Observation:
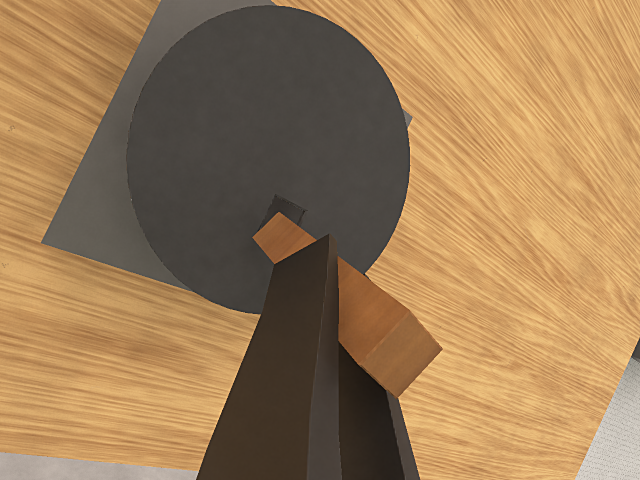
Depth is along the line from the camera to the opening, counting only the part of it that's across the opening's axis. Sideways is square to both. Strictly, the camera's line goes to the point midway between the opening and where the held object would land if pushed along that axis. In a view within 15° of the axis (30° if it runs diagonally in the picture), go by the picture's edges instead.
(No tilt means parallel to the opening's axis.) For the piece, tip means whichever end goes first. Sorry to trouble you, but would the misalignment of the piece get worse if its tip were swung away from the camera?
Yes

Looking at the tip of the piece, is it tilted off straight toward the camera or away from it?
Away

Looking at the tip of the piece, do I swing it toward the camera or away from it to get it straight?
Toward

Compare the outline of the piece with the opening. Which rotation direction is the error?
Clockwise

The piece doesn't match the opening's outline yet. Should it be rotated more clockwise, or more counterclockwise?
It should be rotated more counterclockwise.

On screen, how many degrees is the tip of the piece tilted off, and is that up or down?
6°, up

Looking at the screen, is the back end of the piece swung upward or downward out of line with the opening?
downward

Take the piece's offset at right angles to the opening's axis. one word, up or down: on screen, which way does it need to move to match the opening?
up

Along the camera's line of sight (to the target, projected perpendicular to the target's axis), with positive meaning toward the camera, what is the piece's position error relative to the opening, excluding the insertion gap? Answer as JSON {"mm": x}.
{"mm": 3.8}

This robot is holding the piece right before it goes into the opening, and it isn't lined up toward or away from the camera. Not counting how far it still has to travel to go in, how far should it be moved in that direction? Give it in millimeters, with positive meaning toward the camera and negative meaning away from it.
-3.8 mm
